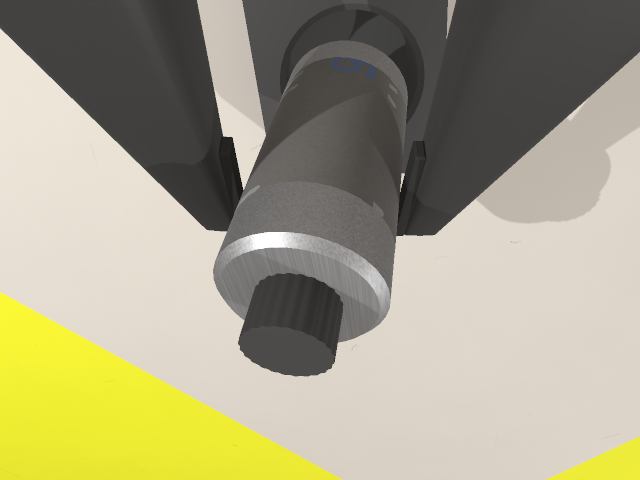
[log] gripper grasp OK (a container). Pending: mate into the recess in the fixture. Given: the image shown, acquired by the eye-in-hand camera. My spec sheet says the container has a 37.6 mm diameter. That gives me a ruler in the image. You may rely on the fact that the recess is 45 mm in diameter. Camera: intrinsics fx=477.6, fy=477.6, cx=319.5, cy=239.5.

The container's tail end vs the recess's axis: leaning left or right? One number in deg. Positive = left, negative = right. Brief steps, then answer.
Leading end at (347, 95)
50 mm back along its center line: (321, 204)
If it were straight, that would be at (355, 160)
The difference has a component of 41.3 px left
At about 4.21 px/mm, that's 41.3 / 4.21 = 9.8 mm
Its tail end leans asin(9.8 / 50) = 11° that way, so its leading end points right
Final answer: +11

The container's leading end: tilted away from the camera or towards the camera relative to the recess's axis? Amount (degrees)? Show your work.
Leading end at (347, 95)
50 mm back along its center line: (321, 204)
If it were straight, that would be at (355, 160)
The difference has a component of 42.9 px away from the camera
At about 3.8 px/mm, that's 42.9 / 3.8 = 11.3 mm
Its tail end leans asin(11.3 / 50) = 13° that way, so its leading end points towards the camera
Final answer: towards, 13 deg

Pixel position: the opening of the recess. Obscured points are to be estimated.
(351, 83)

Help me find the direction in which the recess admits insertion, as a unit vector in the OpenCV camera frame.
[0.01, -0.55, 0.84]

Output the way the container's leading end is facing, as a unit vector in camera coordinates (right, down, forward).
[0.17, -0.74, 0.66]

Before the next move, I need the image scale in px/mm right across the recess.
3.0

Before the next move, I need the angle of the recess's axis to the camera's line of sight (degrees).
15 deg

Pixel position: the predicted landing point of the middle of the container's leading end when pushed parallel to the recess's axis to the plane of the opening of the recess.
(346, 83)

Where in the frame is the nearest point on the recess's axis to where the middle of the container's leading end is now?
(353, 94)

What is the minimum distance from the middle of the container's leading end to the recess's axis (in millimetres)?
1.9 mm
